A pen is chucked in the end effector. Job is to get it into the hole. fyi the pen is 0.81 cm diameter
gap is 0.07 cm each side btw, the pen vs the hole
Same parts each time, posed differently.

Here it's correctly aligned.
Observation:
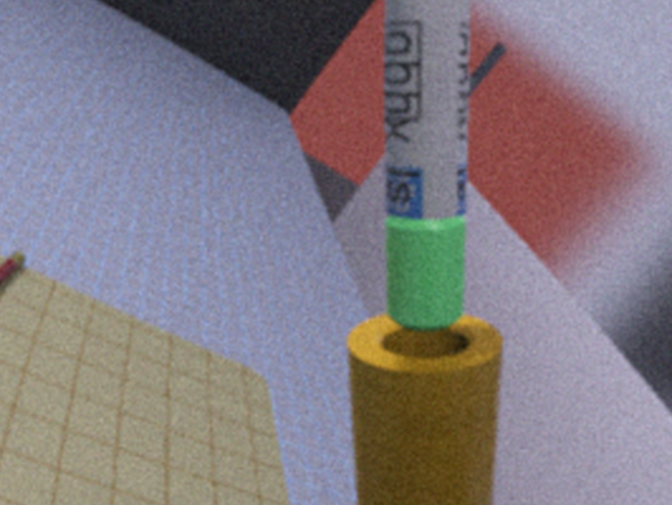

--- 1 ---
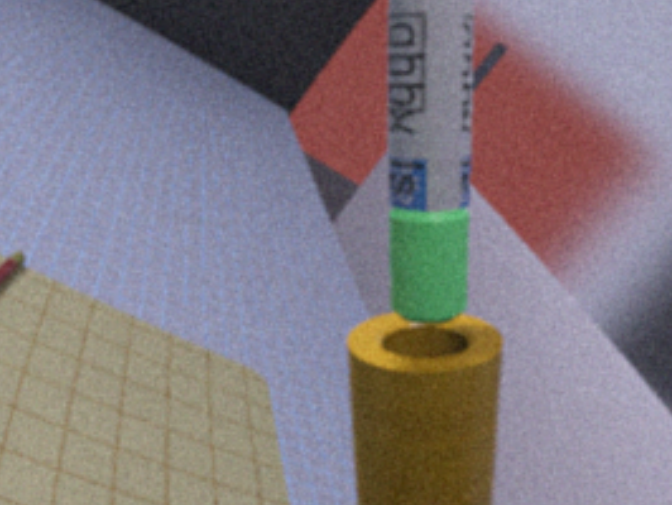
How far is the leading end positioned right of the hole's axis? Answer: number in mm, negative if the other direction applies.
+0.4
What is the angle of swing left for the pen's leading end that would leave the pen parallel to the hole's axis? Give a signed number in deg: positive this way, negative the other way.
0
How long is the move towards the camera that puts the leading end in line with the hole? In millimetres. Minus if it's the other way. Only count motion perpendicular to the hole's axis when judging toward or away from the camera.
+0.1
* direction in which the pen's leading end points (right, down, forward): [-0.01, 0.92, 0.39]

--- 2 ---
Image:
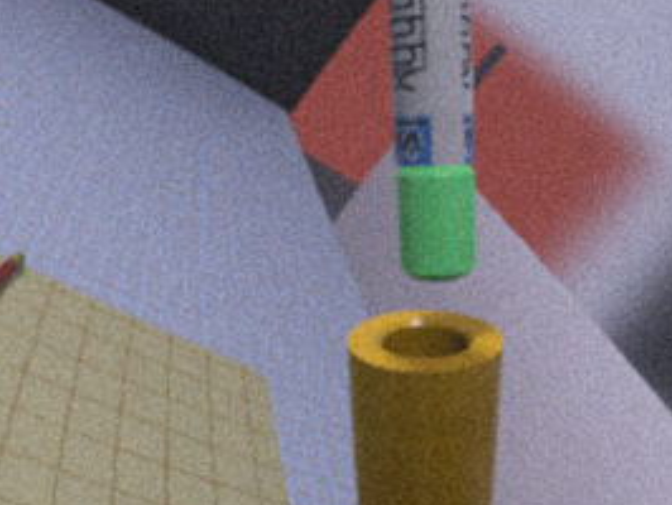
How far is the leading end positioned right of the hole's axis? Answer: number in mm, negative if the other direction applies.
+1.4
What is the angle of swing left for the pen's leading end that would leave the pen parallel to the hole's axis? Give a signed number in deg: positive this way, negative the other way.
+2
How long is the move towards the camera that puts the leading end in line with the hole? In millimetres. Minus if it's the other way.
+2.0
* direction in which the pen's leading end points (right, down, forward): [0.03, 0.94, 0.35]

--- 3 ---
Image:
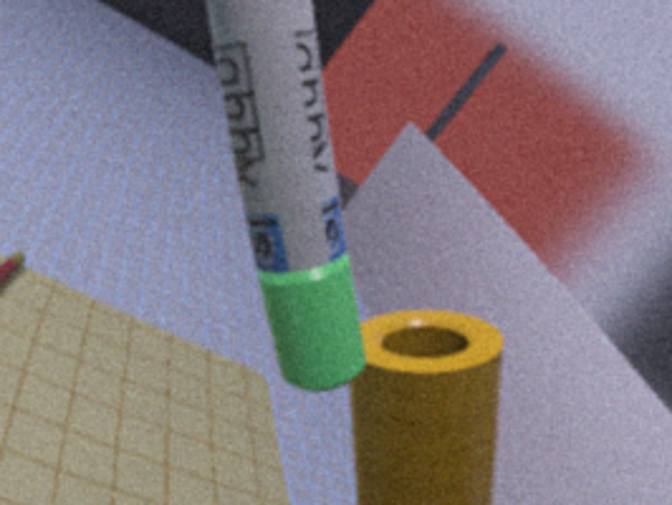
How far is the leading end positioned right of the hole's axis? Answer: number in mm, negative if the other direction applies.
-10.0
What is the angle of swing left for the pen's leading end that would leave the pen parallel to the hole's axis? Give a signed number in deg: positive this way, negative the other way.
+7
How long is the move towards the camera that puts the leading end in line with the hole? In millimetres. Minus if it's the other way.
-9.4
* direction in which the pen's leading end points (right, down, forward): [0.10, 0.89, 0.45]

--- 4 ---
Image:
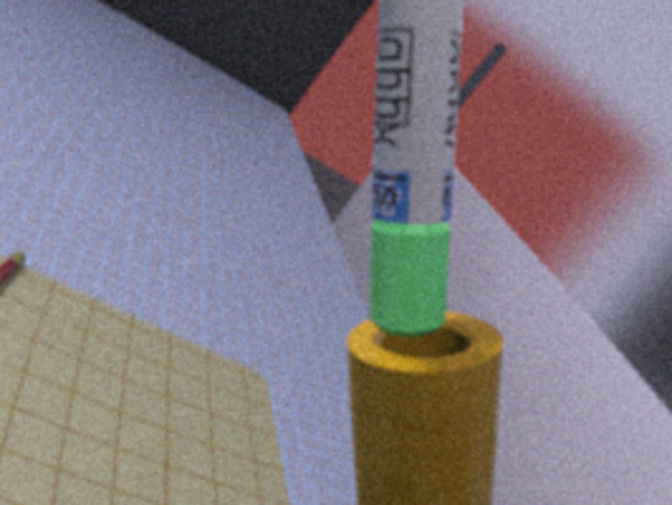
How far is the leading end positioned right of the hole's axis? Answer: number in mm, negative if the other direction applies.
-1.9
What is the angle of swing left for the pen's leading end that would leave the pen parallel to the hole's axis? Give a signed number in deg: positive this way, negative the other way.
-2
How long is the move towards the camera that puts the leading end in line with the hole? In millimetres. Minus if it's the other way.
+0.1
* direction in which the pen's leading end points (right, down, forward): [-0.05, 0.93, 0.36]

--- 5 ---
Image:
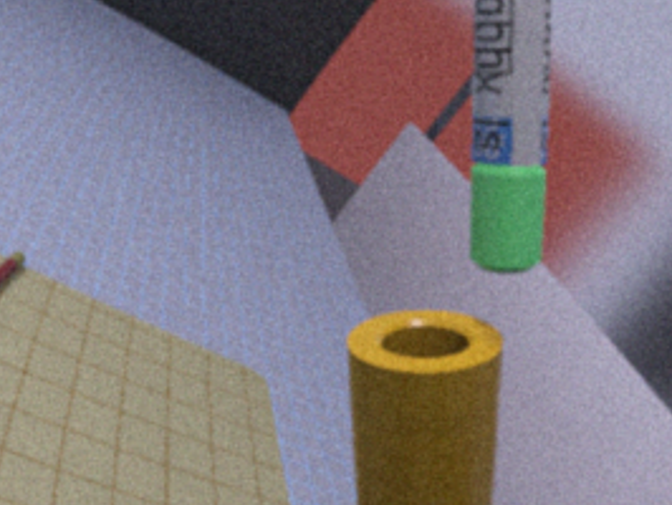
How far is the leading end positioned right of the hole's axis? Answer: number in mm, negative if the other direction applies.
+8.5
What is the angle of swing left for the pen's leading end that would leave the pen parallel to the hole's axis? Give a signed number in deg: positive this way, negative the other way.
0
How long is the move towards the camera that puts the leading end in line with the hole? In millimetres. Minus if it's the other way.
+6.3
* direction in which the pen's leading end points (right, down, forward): [-0.01, 0.92, 0.39]

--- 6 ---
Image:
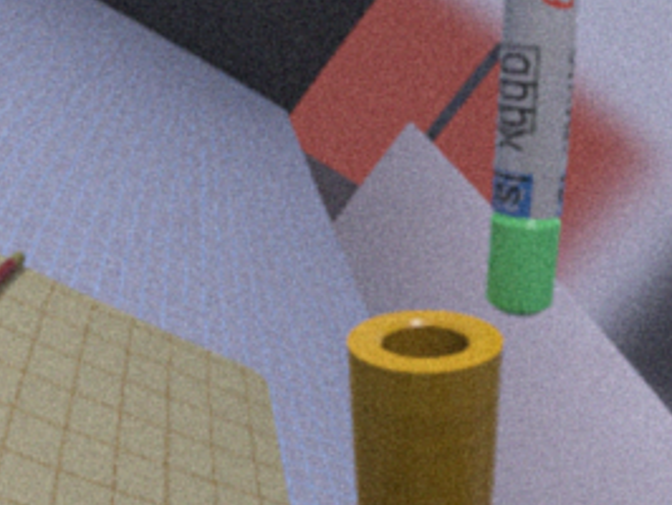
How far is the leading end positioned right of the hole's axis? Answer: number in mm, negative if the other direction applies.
+10.4
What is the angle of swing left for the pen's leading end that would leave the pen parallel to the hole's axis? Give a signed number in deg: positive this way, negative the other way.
-2
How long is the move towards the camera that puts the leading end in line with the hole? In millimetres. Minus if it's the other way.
+9.7
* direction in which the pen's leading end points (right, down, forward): [-0.04, 0.91, 0.42]

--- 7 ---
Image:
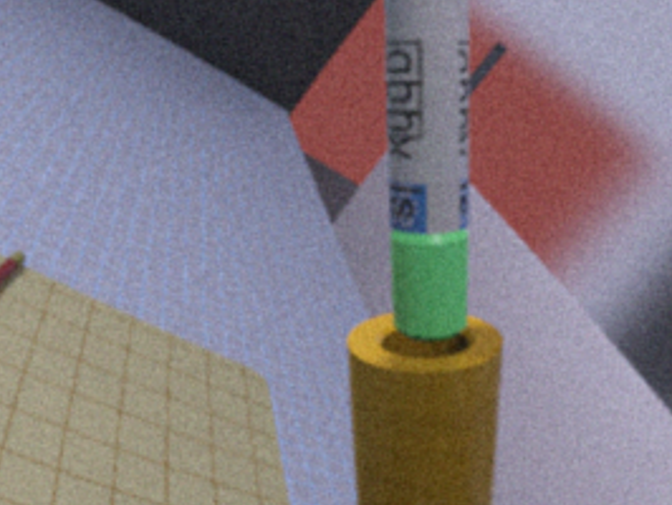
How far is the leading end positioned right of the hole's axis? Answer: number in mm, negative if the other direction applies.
+0.6
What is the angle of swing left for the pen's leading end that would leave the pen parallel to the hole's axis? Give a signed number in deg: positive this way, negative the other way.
+1
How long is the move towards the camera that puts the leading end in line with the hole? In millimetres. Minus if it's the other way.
+1.5
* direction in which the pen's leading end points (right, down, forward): [0.01, 0.91, 0.41]
